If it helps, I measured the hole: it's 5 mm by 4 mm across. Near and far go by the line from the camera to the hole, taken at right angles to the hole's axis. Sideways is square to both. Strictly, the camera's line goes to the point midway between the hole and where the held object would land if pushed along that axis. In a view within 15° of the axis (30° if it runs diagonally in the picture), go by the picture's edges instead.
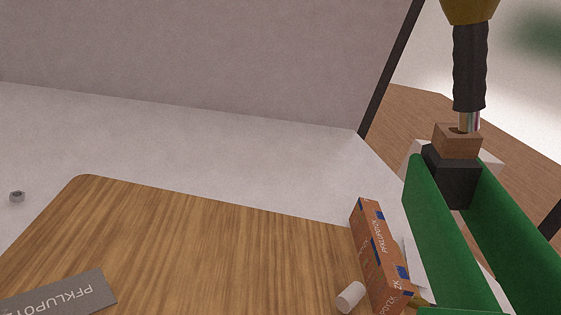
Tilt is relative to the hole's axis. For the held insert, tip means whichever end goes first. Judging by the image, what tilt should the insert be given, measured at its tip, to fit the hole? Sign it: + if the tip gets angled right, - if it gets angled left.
-13°
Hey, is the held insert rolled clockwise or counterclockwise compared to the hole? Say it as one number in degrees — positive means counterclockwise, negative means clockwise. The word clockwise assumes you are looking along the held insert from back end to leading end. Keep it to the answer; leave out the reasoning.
31
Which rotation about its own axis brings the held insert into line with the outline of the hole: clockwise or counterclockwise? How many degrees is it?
31 degrees clockwise
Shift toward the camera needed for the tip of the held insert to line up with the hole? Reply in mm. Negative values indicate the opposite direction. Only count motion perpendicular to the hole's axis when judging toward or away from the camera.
-9.5
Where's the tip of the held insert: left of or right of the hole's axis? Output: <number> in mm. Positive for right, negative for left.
2.0
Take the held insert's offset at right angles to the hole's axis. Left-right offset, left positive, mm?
-2.0 mm
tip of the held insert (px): (468, 128)
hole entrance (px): (458, 130)
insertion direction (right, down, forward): [0.01, 0.85, 0.52]
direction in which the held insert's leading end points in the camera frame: [0.19, 0.90, 0.39]
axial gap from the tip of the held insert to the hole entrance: 5.1 mm
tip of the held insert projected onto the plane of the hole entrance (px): (462, 147)
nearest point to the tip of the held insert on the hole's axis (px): (463, 112)
